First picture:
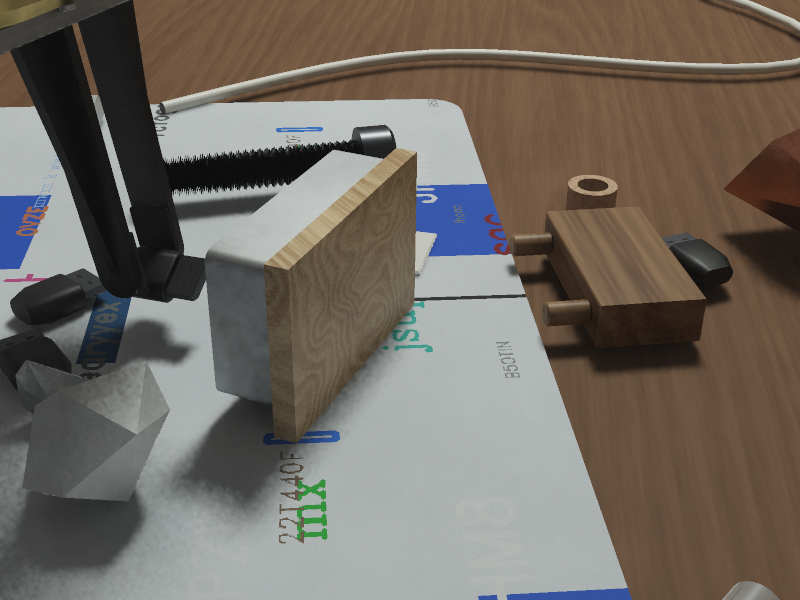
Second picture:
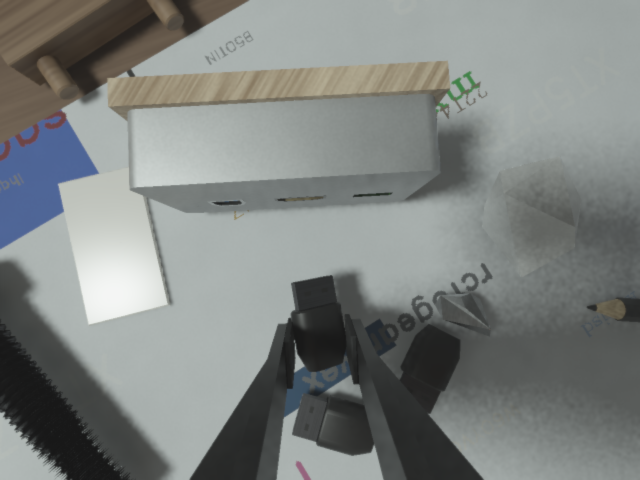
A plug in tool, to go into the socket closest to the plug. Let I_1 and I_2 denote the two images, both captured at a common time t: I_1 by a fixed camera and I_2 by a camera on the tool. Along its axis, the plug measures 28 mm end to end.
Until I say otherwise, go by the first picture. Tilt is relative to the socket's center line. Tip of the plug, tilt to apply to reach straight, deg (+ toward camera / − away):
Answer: 5°

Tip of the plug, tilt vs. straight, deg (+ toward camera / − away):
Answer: -5°

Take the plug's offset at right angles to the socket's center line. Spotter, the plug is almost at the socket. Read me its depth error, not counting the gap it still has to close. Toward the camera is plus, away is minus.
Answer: -0.8 mm

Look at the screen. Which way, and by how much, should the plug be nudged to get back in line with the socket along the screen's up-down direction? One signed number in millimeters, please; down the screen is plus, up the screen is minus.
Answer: -4.1 mm

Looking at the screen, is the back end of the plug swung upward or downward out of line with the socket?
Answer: downward

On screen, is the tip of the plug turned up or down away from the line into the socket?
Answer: up

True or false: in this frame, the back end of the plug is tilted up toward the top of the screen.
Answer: False
